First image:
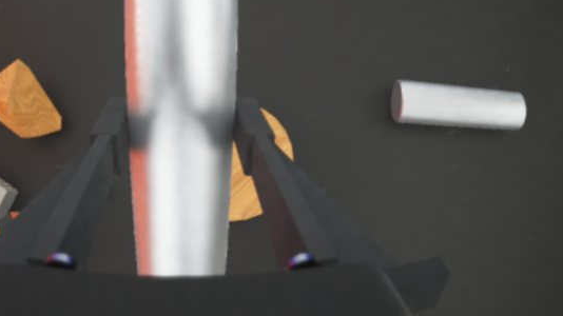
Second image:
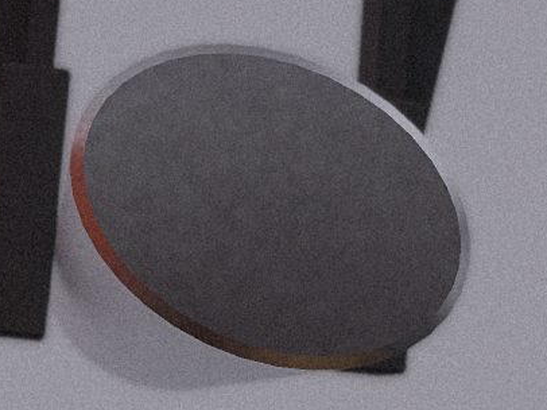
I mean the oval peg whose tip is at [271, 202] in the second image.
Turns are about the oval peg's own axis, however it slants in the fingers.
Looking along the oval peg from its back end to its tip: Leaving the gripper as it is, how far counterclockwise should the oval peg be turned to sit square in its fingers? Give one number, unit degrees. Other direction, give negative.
-19

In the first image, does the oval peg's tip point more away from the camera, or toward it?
away
